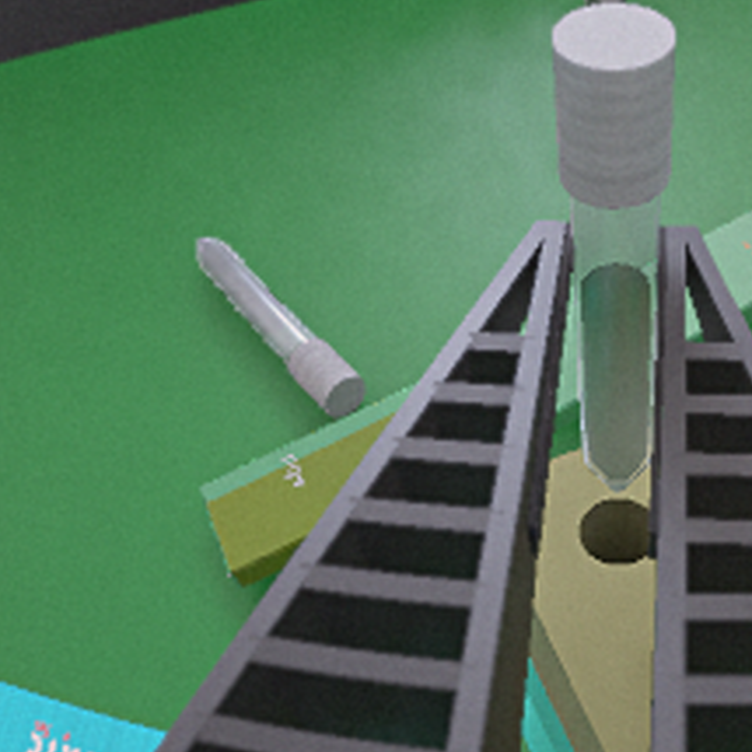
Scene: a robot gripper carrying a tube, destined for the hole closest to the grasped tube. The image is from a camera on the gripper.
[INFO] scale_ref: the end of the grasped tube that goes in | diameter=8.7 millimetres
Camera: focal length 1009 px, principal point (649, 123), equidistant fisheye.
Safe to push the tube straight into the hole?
Yes. It's lined up and straight, so push it straight in.

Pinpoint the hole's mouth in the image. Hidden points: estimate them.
(618, 531)

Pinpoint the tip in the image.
(618, 485)

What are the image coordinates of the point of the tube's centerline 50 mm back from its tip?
(614, 200)

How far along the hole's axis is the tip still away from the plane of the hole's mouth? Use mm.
10.9 mm

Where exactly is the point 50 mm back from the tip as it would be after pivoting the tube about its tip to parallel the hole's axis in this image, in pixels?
(616, 200)

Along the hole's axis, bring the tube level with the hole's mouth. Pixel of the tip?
(618, 526)
